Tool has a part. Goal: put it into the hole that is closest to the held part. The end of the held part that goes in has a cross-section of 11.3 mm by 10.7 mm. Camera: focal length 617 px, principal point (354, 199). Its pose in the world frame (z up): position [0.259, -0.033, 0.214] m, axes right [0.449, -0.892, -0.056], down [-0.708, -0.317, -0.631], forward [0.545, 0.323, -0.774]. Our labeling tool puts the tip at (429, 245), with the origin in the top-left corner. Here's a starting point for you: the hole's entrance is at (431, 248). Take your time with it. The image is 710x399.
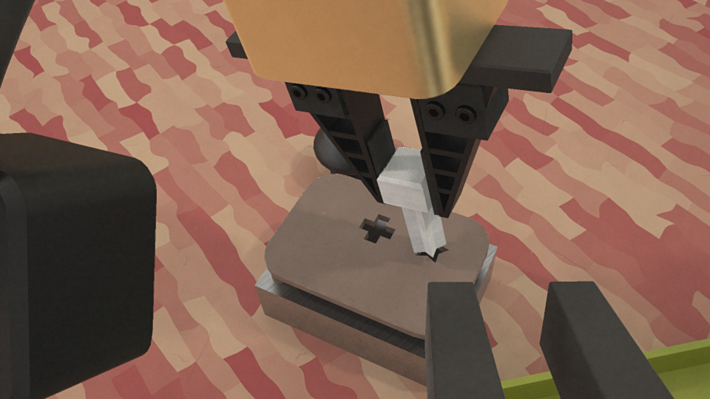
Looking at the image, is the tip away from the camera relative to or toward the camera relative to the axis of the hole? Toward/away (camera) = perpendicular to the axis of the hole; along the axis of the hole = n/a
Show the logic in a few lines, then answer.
Tip at (429, 245), hole at (431, 248)
Gap along the axis ≈ 4.2 mm
Pushed straight in, it lands at (428, 252)
Its miss has a component of 4.1 px toward the camera
Scale that way ≈ 2.37 px/mm
Offset = 4.1 / 2.37 = 1.7 mm
So: toward

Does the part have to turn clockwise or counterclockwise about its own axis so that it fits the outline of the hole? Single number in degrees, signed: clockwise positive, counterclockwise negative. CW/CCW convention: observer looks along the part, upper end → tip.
-1

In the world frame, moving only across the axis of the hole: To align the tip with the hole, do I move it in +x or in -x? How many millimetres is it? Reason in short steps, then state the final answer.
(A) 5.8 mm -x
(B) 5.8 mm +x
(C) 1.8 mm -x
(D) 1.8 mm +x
Move right ≈ 0.7 mm, along [0.33, -0.94, 0.00]
Move away from the camera ≈ 1.7 mm, along [0.94, 0.33, 0.00]
x: 0.7 × 0.33 + 1.7 × 0.94 = 1.8 mm
So: D

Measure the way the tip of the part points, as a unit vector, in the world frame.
[0.01, -0.20, -0.98]

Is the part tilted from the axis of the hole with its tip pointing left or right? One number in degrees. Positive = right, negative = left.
11

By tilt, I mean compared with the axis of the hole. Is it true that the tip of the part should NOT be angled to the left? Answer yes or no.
no

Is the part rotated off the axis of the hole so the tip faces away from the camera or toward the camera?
toward

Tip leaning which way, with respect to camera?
Toward the camera.

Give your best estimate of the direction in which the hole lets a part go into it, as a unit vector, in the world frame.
[0.00, 0.00, -1.00]

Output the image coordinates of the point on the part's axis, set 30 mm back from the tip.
(414, 184)

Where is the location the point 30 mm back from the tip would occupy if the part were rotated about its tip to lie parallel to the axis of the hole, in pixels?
(432, 189)
